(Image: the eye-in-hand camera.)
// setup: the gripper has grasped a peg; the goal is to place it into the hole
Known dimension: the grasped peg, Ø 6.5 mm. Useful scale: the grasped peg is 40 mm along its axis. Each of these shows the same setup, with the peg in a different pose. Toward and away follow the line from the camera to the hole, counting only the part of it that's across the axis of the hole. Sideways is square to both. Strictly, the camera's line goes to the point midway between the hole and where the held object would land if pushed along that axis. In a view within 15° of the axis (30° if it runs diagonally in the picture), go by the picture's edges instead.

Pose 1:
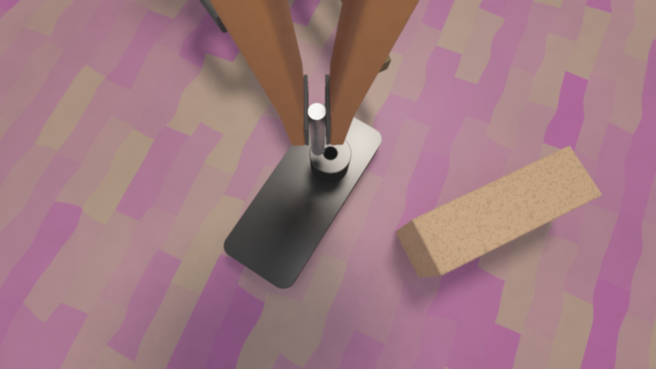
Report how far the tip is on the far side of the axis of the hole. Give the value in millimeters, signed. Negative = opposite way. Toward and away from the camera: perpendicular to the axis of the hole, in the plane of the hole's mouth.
-1.9

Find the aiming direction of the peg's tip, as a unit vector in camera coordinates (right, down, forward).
[-0.01, 0.26, 0.97]

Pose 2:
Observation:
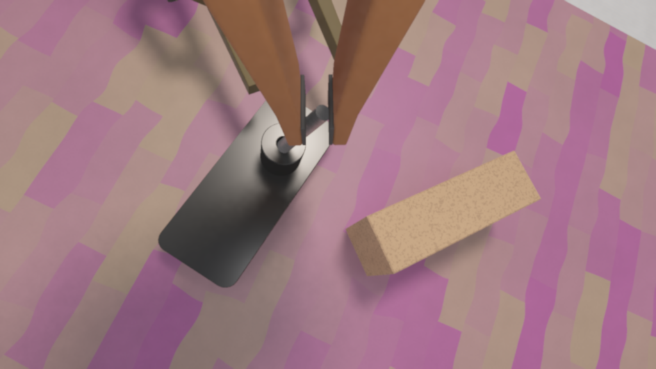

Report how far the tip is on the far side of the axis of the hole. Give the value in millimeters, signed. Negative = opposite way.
-2.3

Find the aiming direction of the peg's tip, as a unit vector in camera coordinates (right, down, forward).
[-0.47, 0.23, 0.85]

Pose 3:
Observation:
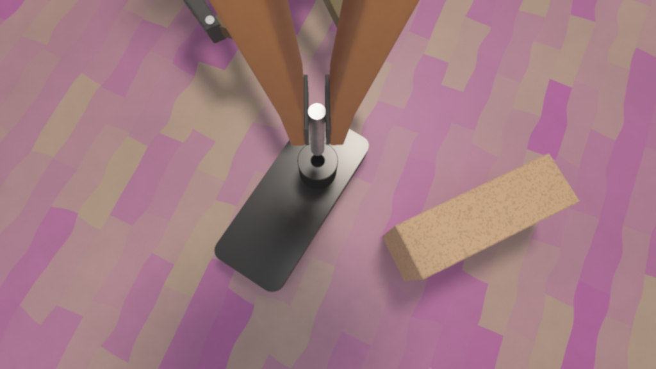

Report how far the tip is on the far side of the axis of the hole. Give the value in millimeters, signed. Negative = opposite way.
0.0

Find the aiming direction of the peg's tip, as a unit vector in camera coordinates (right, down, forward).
[-0.02, 0.26, 0.97]

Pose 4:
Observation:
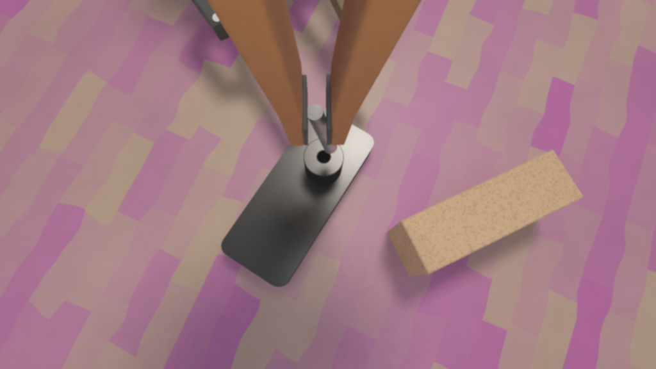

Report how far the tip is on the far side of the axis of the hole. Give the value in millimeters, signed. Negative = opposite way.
-1.4

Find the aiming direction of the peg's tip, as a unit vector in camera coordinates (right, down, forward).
[0.15, 0.23, 0.96]

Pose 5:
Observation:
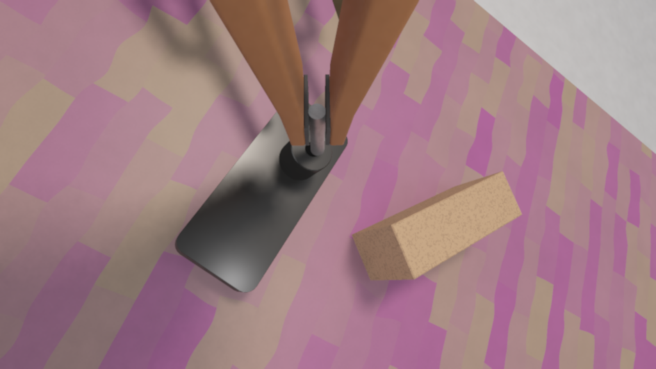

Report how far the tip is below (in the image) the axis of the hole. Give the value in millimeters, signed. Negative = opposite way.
0.2

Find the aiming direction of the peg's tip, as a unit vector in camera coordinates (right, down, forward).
[-0.02, 0.26, 0.97]

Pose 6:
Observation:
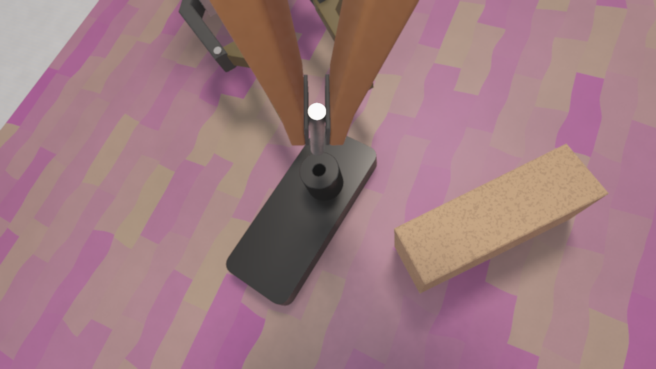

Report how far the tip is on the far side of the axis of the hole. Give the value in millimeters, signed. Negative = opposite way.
0.5

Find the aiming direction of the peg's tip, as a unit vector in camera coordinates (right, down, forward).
[-0.02, 0.26, 0.97]

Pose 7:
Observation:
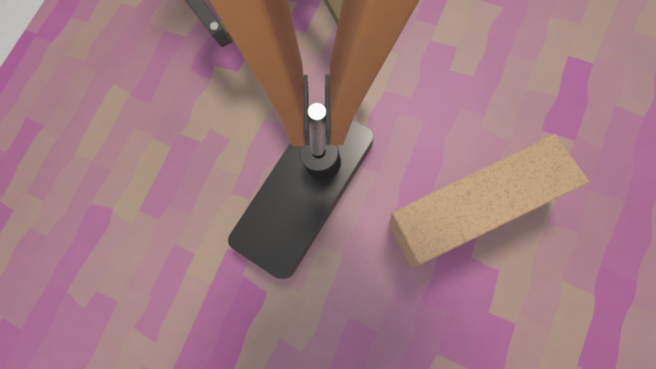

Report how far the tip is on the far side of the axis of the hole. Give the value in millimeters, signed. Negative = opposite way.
-7.1

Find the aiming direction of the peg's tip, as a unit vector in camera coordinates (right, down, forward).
[-0.02, 0.26, 0.97]

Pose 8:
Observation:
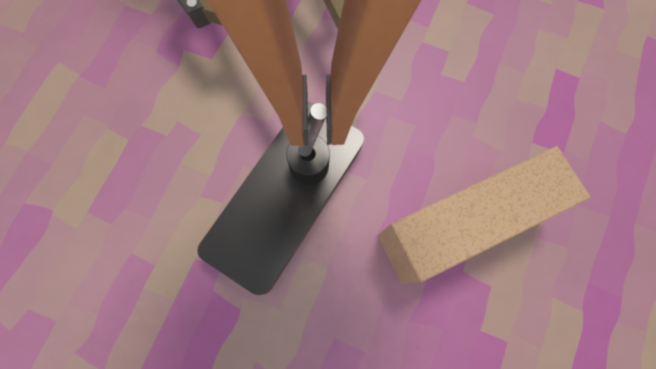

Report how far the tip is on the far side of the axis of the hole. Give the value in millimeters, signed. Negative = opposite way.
0.9

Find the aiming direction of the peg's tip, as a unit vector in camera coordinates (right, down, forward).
[-0.20, 0.27, 0.94]
